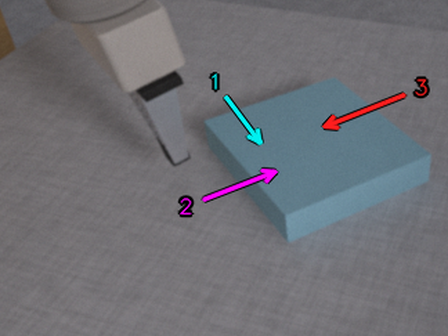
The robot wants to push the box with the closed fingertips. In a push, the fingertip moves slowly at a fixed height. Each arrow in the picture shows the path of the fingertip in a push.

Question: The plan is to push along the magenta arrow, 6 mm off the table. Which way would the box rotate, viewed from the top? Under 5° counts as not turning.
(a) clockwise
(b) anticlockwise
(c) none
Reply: c
